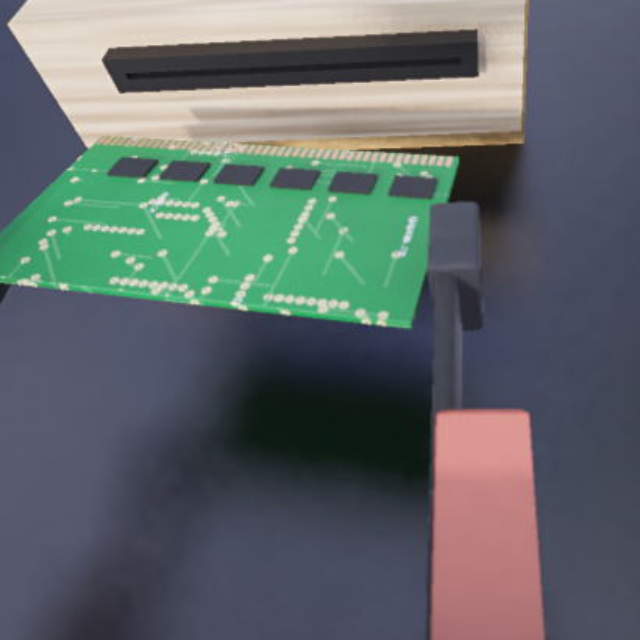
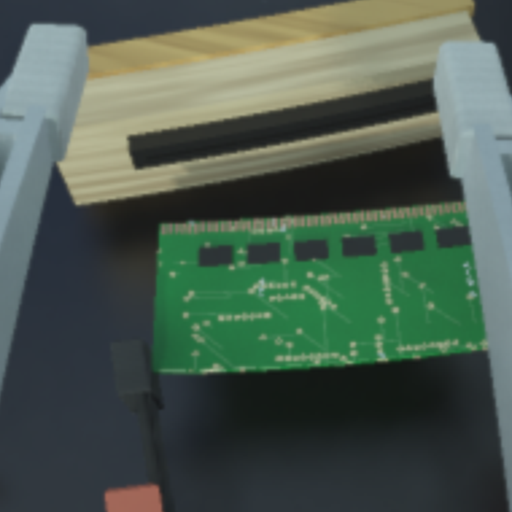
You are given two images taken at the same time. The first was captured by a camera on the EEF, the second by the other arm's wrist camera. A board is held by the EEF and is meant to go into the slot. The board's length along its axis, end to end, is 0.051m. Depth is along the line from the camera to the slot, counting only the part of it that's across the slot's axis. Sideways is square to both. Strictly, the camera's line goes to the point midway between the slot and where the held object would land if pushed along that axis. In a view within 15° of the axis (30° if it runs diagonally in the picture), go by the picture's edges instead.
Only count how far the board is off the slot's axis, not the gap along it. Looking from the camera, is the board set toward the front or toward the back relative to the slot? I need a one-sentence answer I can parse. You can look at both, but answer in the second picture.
It is set toward the back.

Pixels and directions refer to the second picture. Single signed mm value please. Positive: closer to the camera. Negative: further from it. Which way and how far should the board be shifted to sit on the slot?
2

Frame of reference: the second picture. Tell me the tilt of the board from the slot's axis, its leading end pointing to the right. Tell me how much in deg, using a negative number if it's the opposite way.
8

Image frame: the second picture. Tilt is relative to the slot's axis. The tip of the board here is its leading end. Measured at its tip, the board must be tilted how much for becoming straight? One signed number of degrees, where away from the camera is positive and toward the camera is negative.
-10°

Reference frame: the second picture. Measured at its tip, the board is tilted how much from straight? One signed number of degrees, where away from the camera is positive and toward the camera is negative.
+10°

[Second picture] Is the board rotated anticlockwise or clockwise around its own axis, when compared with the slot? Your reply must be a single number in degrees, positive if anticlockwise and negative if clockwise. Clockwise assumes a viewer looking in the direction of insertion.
0
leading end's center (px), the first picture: (271, 148)
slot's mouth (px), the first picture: (290, 68)
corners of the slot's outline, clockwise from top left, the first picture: (131, 73), (453, 57), (454, 64), (134, 79)
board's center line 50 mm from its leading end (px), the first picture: (172, 295)
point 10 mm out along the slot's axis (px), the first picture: (283, 91)
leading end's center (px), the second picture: (316, 216)
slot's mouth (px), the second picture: (293, 132)
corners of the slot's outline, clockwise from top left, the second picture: (151, 156), (430, 102), (429, 106), (152, 159)
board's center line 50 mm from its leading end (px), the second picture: (328, 361)
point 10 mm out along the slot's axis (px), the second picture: (300, 158)
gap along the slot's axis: 31 mm
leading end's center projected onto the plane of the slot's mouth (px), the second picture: (295, 134)
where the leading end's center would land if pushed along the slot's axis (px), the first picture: (293, 73)
